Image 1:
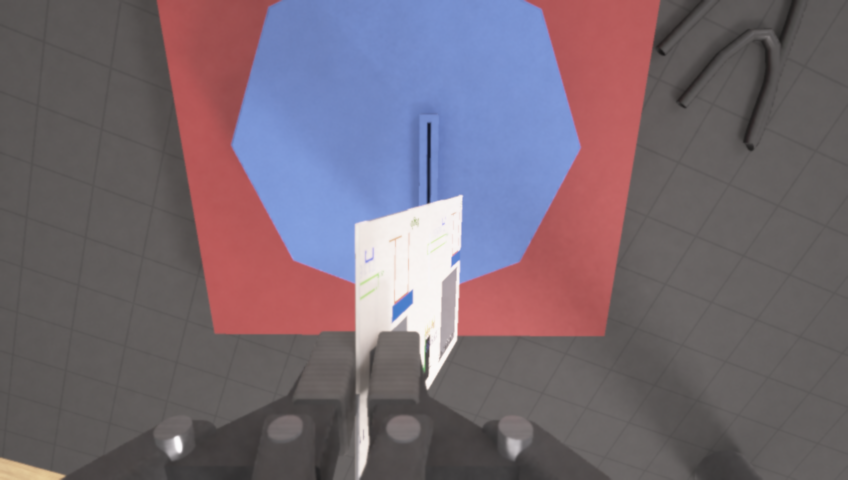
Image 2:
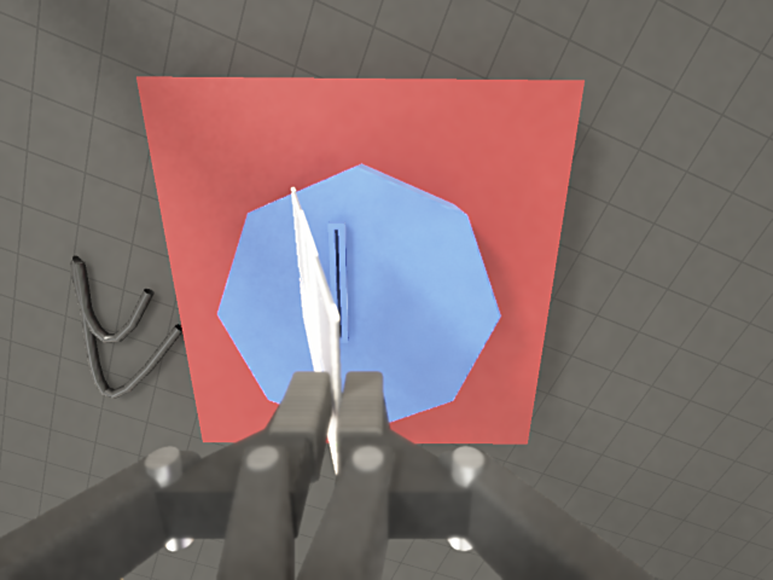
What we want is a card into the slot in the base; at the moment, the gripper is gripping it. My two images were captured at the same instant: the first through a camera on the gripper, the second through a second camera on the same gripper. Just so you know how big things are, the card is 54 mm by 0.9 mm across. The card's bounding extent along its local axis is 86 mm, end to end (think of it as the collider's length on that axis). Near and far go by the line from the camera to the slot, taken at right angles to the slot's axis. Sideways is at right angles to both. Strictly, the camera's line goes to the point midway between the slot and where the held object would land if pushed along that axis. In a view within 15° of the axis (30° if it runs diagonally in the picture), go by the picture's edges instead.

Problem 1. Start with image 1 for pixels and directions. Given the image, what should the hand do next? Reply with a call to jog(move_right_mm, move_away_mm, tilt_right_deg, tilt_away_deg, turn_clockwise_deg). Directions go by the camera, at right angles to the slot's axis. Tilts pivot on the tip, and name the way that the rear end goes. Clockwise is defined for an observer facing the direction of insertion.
jog(-7.6, -23.6, 15, 12, 0)
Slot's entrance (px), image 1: [428, 190]
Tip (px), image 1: [458, 269]
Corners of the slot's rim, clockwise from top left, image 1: [427, 124], [431, 124], [429, 250], [425, 250]
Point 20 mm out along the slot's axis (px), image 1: [428, 202]
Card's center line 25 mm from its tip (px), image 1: [441, 286]
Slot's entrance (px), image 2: [338, 286]
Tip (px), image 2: [299, 257]
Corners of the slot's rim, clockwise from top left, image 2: [334, 231], [338, 231], [341, 336], [338, 336]
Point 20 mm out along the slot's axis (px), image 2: [333, 301]
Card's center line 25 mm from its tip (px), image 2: [306, 287]
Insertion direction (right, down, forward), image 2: [0.00, -0.33, 0.94]
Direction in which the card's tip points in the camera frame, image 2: [-0.29, -0.48, 0.83]
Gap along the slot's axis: 30.4 mm
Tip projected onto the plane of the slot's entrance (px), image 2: [313, 240]
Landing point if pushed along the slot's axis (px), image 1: [453, 241]
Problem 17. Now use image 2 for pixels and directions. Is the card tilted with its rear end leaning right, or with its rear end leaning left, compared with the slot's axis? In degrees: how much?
19° right
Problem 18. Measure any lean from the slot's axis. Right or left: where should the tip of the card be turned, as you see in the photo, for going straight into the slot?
right
